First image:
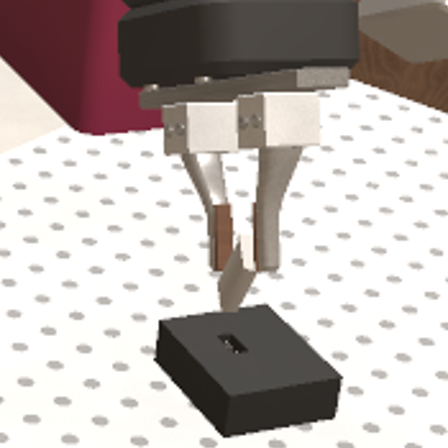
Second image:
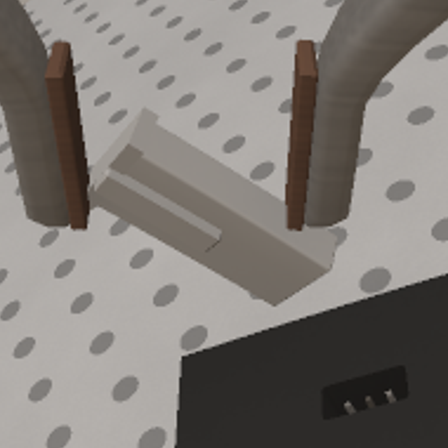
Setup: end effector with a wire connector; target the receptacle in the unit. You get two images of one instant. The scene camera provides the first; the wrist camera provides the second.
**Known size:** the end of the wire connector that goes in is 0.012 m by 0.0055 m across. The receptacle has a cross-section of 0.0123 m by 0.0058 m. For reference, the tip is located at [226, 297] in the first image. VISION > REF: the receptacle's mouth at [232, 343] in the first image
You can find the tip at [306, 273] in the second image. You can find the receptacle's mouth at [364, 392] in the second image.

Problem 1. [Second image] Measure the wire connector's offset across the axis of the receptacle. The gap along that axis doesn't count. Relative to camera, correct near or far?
Near
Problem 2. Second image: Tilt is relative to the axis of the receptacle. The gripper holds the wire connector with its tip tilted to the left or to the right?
The tip is tilted to the right.
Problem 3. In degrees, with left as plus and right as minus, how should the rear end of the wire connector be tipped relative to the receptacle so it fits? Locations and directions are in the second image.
-25°
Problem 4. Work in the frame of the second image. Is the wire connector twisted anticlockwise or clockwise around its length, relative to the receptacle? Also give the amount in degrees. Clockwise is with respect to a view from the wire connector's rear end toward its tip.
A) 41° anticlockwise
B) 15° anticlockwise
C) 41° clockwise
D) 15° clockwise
D
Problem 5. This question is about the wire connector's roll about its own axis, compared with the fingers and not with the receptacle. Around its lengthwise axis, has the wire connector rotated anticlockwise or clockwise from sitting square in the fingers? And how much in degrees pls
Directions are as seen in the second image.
clockwise, 23°
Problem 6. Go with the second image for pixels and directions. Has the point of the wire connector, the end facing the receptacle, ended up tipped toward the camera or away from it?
Toward the camera
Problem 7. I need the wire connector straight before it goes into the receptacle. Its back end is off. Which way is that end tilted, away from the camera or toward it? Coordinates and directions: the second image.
Away from the camera.
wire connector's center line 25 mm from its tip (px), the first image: [247, 257]
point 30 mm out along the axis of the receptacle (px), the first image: [244, 266]
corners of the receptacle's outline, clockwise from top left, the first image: [216, 335], [231, 333], [249, 351], [234, 353]
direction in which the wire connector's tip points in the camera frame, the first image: [-0.14, 0.55, 0.82]
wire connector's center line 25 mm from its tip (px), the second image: [133, 170]
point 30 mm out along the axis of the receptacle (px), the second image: [270, 240]
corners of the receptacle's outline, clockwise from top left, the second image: [321, 387], [405, 363], [409, 397], [322, 421]
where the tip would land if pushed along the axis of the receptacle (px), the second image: [359, 363]
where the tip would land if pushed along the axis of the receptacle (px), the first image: [219, 345]
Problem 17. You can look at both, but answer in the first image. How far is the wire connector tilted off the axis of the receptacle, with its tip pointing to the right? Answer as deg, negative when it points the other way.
-11
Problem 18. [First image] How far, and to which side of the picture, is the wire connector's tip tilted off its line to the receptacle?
11° to the left
